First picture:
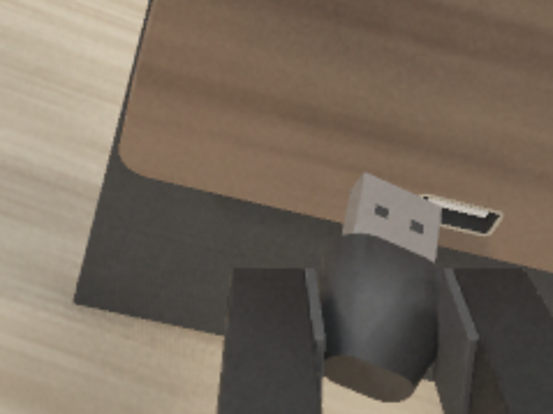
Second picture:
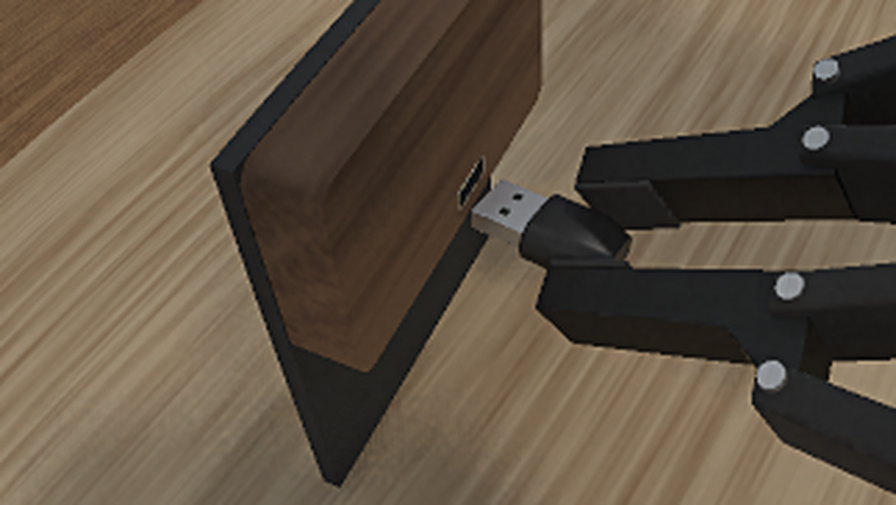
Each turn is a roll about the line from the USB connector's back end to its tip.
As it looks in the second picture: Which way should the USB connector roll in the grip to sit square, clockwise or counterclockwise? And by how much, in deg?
22° counterclockwise

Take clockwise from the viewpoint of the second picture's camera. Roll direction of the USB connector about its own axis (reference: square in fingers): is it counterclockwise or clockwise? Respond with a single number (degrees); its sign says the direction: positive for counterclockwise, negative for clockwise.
-22

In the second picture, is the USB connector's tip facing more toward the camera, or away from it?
away
